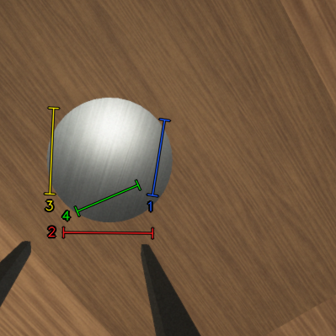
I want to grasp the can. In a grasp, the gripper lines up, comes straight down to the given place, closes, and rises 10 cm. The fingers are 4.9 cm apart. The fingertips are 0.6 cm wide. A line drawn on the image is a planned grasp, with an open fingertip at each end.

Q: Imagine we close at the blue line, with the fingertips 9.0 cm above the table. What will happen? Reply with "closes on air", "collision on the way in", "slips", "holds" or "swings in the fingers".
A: slips
